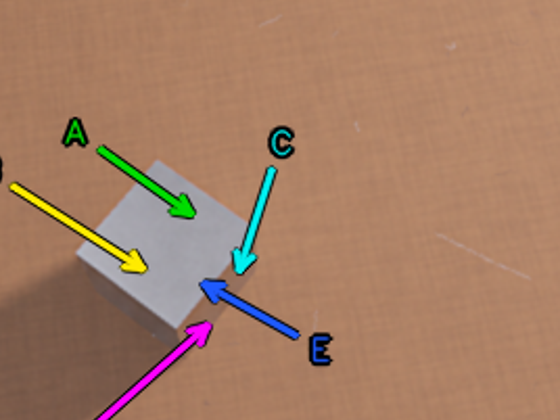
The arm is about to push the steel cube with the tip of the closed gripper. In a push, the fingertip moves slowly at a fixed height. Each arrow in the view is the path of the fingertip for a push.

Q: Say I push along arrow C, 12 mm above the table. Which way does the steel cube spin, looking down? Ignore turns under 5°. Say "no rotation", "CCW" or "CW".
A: CW
